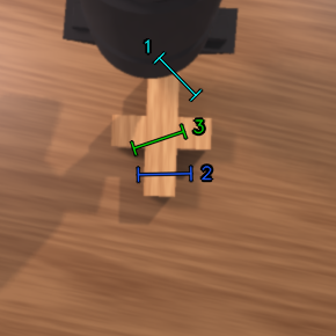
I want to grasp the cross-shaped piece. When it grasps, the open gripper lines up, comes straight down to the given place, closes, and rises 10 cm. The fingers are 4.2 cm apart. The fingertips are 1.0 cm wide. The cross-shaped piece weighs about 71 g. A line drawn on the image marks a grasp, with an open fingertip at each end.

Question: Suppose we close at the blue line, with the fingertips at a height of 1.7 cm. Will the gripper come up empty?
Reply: No
